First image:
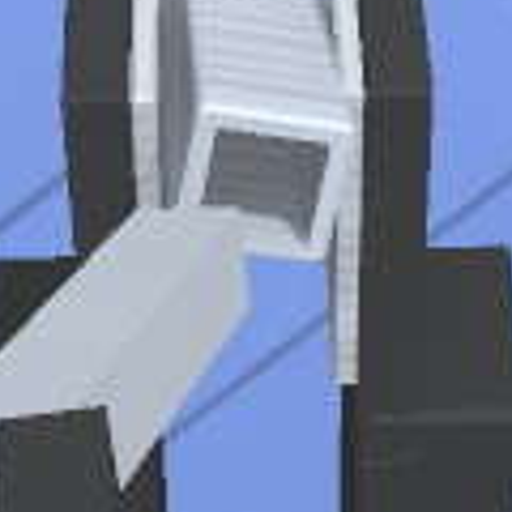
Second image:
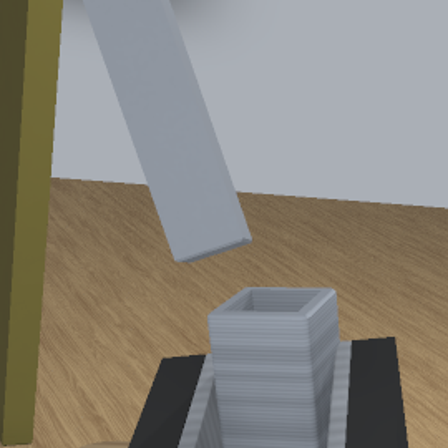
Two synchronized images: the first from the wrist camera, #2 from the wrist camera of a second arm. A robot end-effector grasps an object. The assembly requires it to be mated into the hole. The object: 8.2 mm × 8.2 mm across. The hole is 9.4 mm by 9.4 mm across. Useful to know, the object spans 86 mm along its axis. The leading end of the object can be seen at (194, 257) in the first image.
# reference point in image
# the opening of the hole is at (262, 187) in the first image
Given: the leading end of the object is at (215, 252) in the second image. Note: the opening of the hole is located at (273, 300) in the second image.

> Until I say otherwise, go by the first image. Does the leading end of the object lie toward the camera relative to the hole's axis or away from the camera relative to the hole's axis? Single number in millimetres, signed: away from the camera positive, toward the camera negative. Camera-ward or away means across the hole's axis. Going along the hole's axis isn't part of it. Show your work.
The first image: leading end at (194, 257), hole at (262, 187)
The second image: leading end at (215, 252), hole at (273, 300)
Let g be the gap along the axis, d the offset away from the first image's camera, and s the offset to the right in the first image
s ≈ -6.1 mm
In the first image it looks 4.5 mm out along the axis: 0.47 g + 0.88 d + 0.03 s = 4.5
In the second image it looks 6.3 mm out along the axis: 0.96 g - 0.27 d - 0.02 s = 6.3
Solving: g = 6.9 mm, d = 1.6 mm
Final answer: 1.6
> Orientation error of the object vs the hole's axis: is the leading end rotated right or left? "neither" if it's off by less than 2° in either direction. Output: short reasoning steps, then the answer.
Leading end at (194, 257)
30 mm back along its center line: (89, 384)
If it were straight, that would be at (216, 476)
The difference has a component of 112.5 px left
At about 14.92 px/mm, that's 112.5 / 14.92 = 7.5 mm
Its rear end leans asin(7.5 / 30) = 14° that way, so its leading end points right
Final answer: Right
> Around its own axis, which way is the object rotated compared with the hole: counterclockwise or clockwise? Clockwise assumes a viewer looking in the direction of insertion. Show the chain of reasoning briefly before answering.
Across its leading end, its midline runs from (143, 258) to (245, 256)
Matched to the hole, that would run from (143, 243) to (244, 271)
So it's rolled about 17° counterclockwise
Final answer: Counterclockwise
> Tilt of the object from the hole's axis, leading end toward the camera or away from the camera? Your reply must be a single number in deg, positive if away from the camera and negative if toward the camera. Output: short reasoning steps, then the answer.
Leading end at (194, 257)
30 mm back along its center line: (89, 384)
If it were straight, that would be at (216, 476)
The difference has a component of 91.4 px toward the camera
At about 12.44 px/mm, that's 91.4 / 12.44 = 7.3 mm
Its rear end leans asin(7.3 / 30) = 14° that way, so its leading end points away from the camera
Final answer: 14
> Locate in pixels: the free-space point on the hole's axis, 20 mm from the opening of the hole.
(283, 316)
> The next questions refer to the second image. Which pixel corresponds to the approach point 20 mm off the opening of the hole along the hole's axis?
(257, 135)
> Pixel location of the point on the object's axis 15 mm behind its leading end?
(173, 130)
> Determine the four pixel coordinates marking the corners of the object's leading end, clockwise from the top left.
(175, 262), (244, 240), (253, 242), (189, 263)
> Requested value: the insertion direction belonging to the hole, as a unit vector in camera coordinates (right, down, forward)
[0.04, 0.95, 0.31]
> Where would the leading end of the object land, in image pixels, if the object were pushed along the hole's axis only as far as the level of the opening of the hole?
(222, 307)
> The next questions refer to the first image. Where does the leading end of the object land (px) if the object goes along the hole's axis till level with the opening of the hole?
(189, 215)
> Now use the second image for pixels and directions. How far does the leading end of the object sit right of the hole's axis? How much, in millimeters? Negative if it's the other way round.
-6.2
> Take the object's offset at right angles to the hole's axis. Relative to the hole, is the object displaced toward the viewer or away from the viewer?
Toward the viewer
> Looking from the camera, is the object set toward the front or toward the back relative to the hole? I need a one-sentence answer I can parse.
It is set toward the front.
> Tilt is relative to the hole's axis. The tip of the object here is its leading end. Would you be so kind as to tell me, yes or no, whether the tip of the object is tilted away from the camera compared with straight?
No
